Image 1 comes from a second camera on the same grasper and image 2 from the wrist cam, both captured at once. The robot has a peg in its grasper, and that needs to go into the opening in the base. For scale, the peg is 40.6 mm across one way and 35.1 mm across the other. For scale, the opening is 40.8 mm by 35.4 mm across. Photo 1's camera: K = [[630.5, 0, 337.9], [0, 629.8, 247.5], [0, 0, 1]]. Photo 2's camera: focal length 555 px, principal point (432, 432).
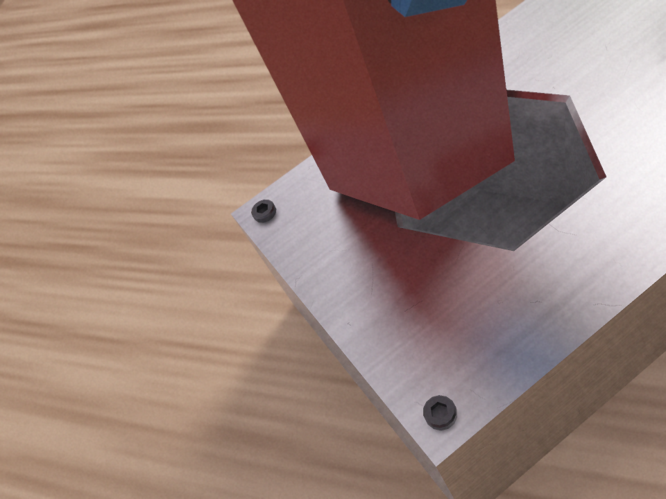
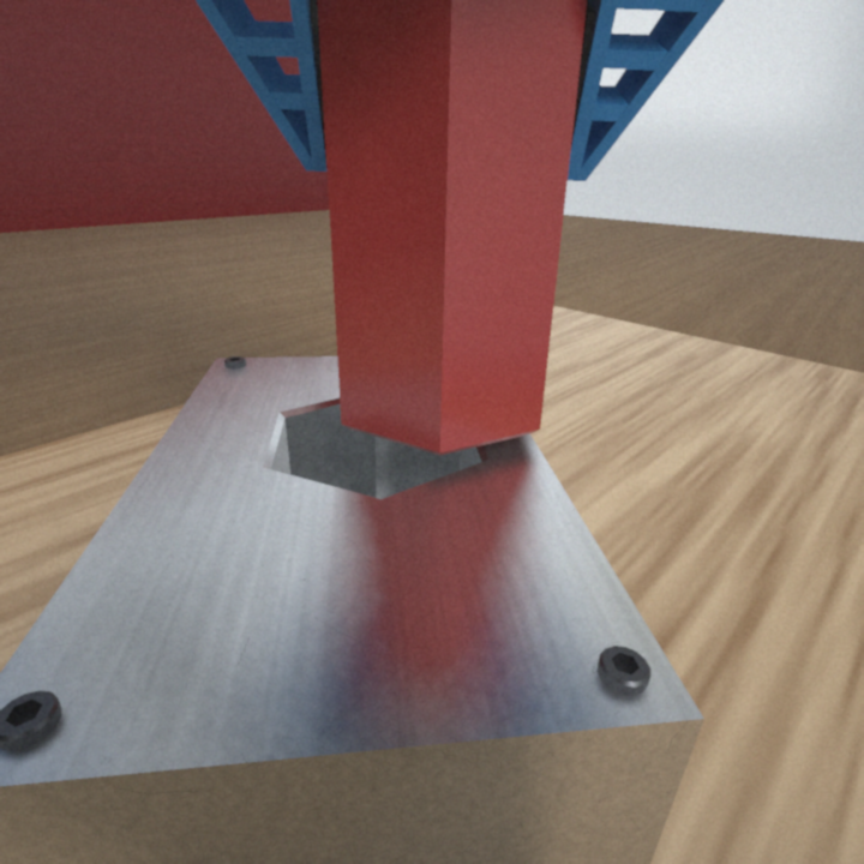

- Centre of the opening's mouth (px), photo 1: (486, 159)
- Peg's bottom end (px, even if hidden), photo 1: (418, 139)
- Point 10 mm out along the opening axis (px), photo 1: (480, 122)
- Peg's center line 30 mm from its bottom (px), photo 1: (381, 15)
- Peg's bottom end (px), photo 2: (440, 410)
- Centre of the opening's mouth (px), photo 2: (376, 434)
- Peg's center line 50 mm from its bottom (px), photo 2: (448, 115)
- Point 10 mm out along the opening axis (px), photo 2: (375, 383)
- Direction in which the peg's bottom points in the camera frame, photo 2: [-0.02, 0.91, 0.42]
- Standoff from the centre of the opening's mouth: 1.6 mm
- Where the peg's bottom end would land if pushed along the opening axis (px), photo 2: (440, 418)
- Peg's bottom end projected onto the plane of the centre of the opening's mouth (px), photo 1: (420, 145)
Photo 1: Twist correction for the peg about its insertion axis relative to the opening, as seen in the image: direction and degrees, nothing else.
counterclockwise 8°
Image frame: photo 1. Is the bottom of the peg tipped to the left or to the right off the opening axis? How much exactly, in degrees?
Right, 1°
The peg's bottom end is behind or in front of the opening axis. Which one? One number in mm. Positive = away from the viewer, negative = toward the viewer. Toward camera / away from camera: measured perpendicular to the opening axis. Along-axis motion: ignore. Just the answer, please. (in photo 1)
+7.5
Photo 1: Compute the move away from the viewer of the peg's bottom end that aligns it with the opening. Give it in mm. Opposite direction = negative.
-7.5
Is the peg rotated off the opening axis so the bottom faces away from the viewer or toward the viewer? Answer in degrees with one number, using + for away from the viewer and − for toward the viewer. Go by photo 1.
+1
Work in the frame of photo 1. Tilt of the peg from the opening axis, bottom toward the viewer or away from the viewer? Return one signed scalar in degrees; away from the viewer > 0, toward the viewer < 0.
+1
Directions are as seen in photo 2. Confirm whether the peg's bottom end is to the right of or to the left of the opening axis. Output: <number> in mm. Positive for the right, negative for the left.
+12.0
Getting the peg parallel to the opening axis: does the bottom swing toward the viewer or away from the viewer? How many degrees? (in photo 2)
Away, 2°
